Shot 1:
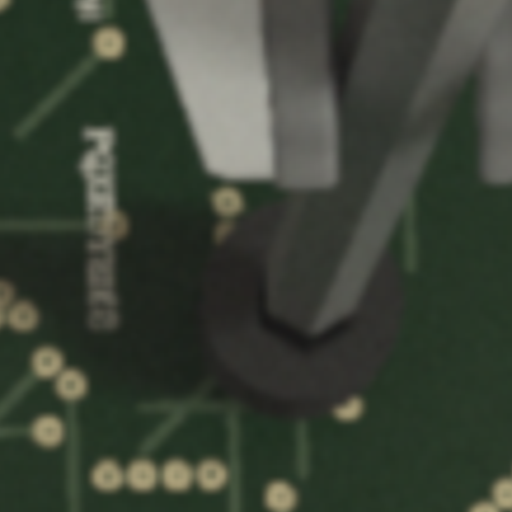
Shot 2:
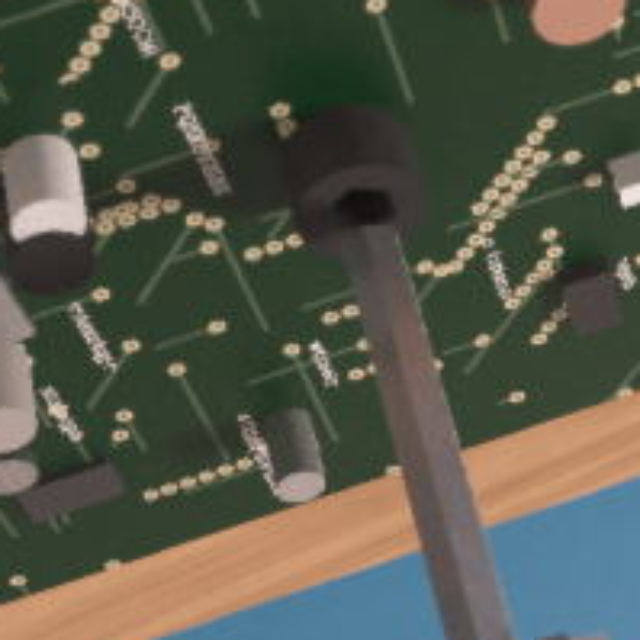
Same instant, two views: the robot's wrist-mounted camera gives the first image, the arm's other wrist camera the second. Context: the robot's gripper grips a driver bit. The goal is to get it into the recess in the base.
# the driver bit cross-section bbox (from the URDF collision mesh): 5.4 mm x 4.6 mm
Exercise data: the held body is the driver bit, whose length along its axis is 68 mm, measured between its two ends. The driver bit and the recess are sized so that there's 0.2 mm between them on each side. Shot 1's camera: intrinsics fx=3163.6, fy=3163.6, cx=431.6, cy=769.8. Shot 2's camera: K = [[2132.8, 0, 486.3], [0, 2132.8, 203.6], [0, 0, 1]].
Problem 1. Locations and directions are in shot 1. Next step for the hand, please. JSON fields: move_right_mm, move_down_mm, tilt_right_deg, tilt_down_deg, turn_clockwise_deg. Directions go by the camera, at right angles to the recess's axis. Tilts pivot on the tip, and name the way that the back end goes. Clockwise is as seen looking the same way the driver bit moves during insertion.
{"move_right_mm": -0.1, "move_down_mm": 0.0, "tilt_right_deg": 0, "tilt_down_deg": 0, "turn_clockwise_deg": 0}
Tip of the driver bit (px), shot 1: (309,288)
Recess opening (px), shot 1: (302,299)
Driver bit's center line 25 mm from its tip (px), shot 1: (349,188)
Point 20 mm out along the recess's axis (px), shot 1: (332,224)
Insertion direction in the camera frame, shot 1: [-0.11, 0.04, 0.99]
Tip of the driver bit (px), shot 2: (369,241)
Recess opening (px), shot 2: (360,212)
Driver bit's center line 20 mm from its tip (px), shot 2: (422,428)
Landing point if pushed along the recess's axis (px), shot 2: (361,212)
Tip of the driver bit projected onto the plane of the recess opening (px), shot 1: (304,299)
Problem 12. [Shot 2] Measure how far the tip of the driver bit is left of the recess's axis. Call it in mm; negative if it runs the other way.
-0.1
